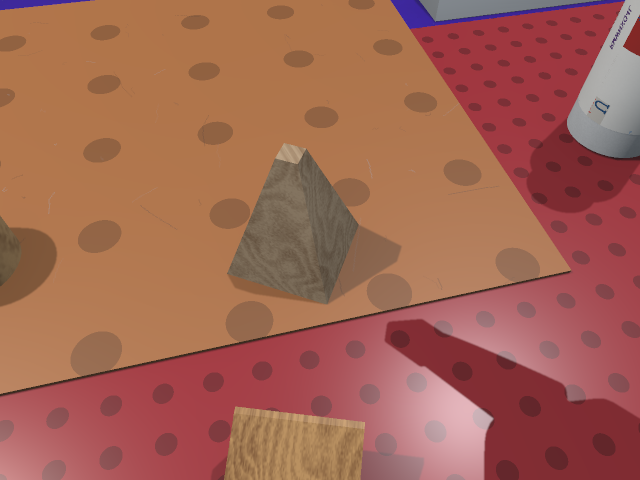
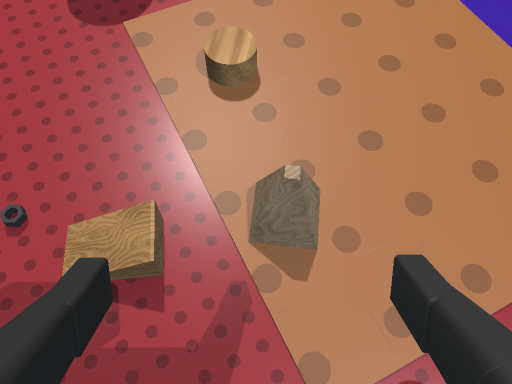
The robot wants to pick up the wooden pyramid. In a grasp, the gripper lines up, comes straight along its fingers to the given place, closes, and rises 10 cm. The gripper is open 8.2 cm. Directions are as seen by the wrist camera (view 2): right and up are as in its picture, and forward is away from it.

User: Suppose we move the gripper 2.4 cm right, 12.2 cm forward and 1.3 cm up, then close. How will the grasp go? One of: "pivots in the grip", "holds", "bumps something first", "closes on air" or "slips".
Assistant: slips

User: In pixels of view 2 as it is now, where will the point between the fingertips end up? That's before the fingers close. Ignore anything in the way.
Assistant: (294, 212)

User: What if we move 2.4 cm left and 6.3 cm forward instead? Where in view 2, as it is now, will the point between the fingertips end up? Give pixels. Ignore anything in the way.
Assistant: (198, 249)

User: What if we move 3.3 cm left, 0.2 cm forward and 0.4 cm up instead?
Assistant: (141, 264)

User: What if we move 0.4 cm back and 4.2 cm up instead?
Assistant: (251, 134)
